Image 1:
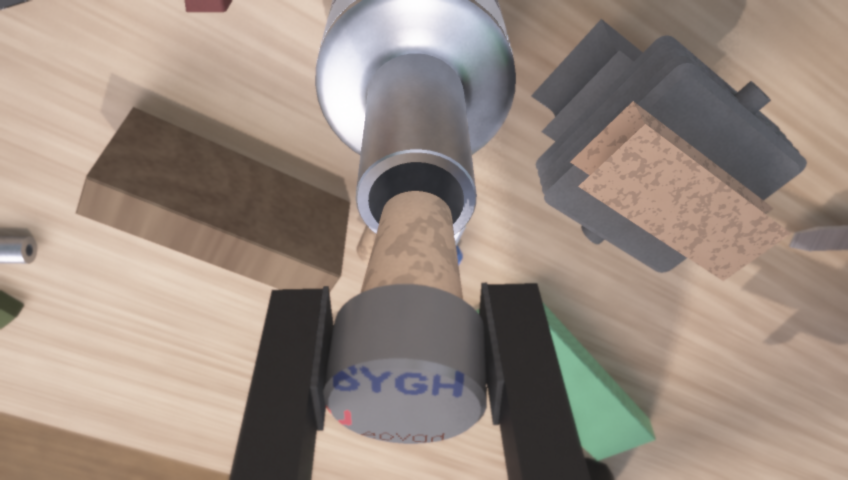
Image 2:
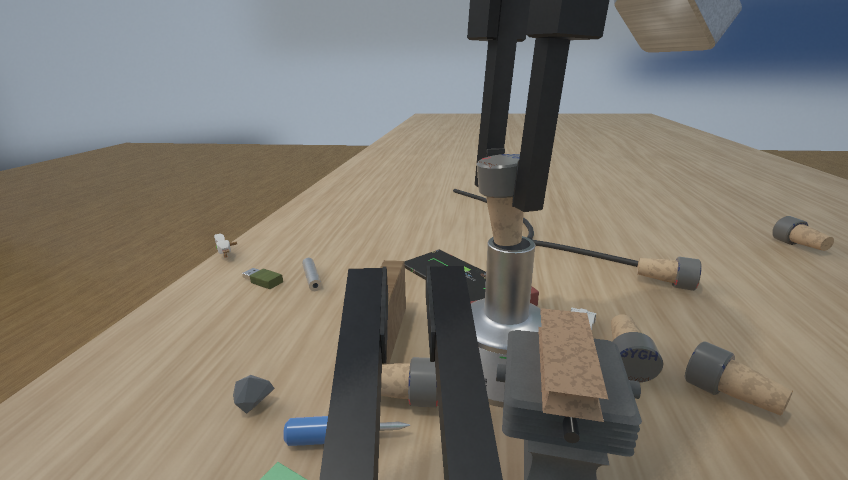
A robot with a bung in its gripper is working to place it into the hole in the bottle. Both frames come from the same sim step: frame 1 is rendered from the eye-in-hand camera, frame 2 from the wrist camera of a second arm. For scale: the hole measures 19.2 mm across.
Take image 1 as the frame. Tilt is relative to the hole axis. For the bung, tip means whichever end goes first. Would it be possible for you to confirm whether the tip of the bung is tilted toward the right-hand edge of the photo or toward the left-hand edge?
It is tilted toward the right-hand edge.
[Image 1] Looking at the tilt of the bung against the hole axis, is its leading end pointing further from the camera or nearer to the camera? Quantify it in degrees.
nearer, 6°
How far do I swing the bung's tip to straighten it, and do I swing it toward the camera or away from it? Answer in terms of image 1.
6°, away from the camera
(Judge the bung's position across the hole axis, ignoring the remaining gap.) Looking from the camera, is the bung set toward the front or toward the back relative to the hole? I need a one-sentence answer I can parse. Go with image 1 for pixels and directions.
It is set toward the back.
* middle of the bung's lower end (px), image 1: (416, 216)
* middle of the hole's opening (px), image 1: (416, 202)
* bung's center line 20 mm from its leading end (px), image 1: (411, 295)
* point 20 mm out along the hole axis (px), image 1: (416, 271)
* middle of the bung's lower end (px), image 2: (507, 240)
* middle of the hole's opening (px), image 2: (511, 242)
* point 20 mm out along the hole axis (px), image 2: (513, 206)
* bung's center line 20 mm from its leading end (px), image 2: (505, 203)
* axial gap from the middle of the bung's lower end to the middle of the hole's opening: 1.8 mm
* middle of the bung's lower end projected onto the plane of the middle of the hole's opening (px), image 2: (507, 243)
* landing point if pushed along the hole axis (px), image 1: (416, 211)
